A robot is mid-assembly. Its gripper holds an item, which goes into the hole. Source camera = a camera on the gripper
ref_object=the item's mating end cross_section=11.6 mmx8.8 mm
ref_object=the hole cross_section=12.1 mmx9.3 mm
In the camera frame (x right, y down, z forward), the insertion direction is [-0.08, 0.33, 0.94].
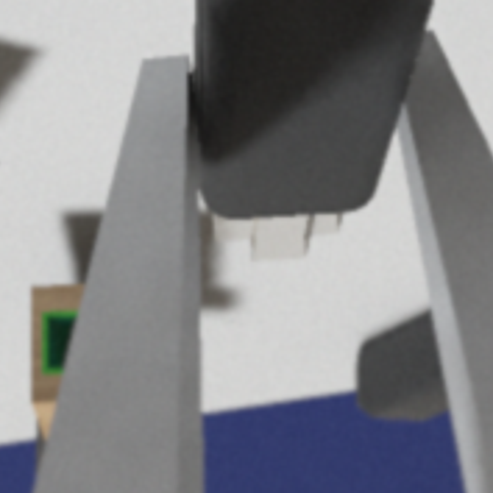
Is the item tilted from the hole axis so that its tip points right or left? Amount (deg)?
0°

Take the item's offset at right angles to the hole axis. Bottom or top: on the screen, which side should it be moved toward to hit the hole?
top

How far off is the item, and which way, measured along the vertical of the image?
3.3 mm toward the bottom

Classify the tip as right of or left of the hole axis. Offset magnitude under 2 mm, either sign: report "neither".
Right

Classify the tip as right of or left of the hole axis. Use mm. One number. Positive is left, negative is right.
-20.4

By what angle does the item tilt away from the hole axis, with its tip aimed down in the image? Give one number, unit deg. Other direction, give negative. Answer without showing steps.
2

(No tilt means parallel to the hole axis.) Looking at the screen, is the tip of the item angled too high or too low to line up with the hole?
Too low

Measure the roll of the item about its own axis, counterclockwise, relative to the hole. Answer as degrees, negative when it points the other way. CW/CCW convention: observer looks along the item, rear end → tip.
2
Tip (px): (273, 206)
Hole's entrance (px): (93, 341)
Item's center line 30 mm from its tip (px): (296, 63)
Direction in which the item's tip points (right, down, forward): [-0.09, 0.37, 0.93]
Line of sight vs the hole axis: 15°
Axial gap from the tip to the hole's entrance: 64.5 mm
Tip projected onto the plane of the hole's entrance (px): (249, 368)
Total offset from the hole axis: 20.6 mm
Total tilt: 2°
